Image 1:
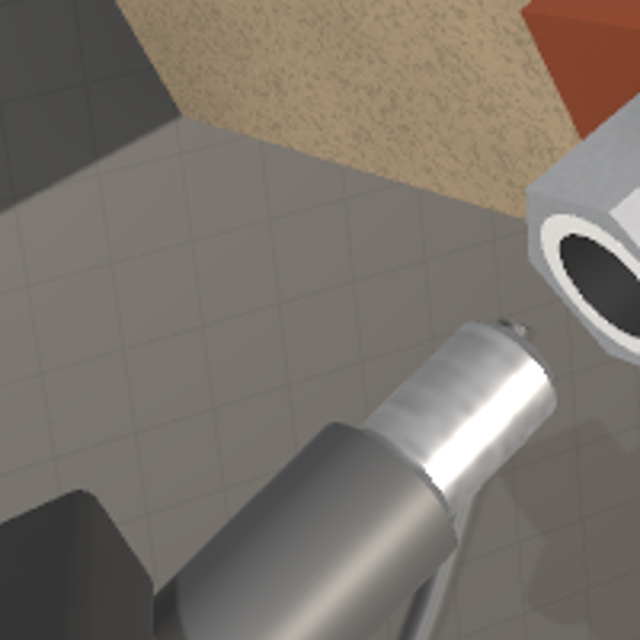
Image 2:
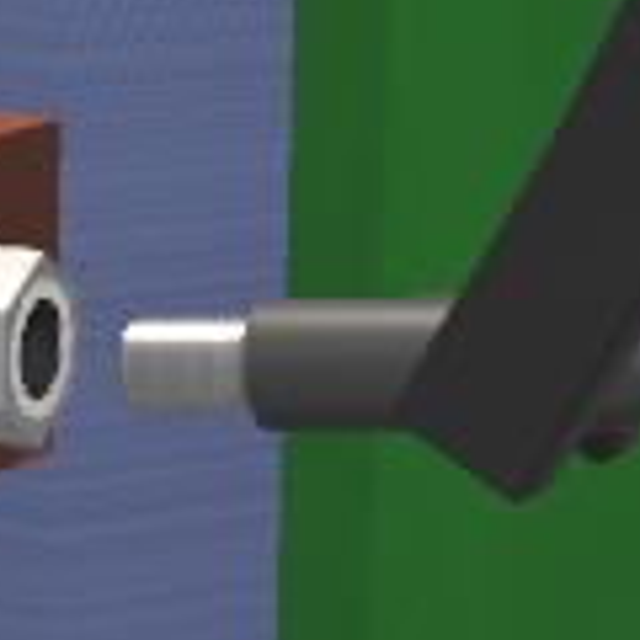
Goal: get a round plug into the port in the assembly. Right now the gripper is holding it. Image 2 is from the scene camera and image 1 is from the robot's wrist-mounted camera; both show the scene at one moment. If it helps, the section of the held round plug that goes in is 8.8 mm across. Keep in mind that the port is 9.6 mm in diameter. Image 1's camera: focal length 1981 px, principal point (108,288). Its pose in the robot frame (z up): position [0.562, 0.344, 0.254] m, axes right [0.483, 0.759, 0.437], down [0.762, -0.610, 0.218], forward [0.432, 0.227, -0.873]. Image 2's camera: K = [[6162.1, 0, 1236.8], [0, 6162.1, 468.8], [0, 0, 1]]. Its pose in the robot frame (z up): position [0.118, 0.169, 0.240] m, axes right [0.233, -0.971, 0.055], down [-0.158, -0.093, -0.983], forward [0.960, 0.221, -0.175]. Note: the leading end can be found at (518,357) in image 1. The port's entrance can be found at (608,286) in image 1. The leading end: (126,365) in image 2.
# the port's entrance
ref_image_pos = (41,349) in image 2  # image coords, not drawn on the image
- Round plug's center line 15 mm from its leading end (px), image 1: (378,498)
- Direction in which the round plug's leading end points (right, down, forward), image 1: [0.71, -0.64, 0.30]
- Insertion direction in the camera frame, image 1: [0.76, -0.61, 0.23]
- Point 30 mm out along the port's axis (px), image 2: (345,378)
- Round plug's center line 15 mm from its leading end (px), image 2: (279,365)
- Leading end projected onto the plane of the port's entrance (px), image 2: (40,357)
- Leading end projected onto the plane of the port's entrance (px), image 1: (601,284)

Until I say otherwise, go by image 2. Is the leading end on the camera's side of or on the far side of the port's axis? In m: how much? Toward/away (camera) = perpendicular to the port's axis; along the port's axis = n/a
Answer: 0.0002 m to the far side

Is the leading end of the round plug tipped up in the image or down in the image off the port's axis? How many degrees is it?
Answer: 5 degrees down

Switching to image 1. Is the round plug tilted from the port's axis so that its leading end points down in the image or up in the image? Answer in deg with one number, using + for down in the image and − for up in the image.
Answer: -4

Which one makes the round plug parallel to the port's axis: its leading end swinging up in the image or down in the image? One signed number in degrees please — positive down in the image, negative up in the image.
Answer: 4
